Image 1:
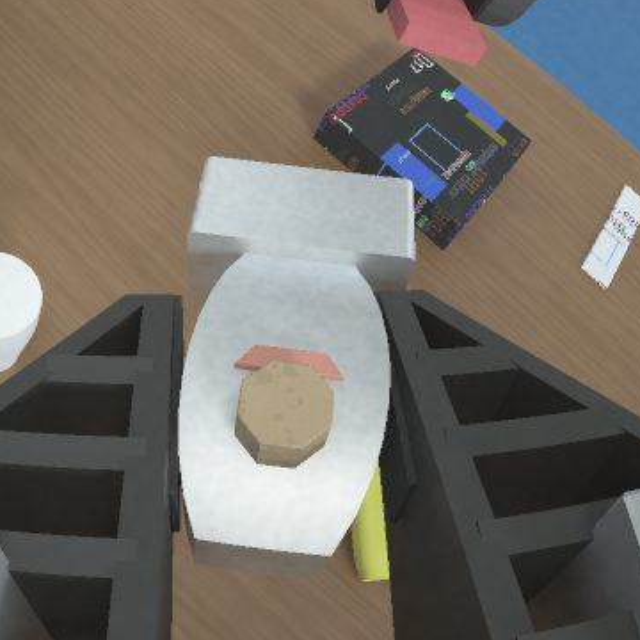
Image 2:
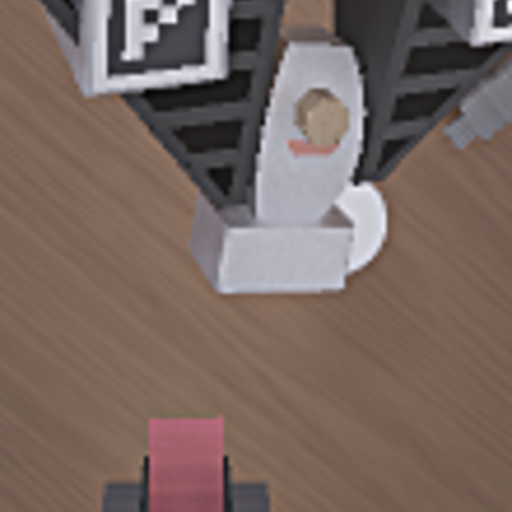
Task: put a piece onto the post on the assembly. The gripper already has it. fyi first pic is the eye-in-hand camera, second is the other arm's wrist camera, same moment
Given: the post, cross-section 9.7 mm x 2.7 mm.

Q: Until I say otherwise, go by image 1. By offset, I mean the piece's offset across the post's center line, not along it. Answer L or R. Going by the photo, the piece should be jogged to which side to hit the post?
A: R
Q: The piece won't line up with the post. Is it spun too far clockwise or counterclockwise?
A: It's spun 17° too far counterclockwise.
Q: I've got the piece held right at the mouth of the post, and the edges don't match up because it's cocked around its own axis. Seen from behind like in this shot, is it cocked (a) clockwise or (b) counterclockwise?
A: b
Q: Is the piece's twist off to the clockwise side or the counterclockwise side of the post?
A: counterclockwise
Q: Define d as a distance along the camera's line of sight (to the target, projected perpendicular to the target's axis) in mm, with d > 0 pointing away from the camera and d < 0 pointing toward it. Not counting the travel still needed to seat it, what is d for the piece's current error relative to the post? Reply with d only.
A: 4.7
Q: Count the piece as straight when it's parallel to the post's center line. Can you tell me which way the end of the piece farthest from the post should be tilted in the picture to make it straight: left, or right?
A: Right
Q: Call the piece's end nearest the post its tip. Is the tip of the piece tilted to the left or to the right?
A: The tip is tilted to the right.
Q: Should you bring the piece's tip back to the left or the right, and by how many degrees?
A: The left, 10°
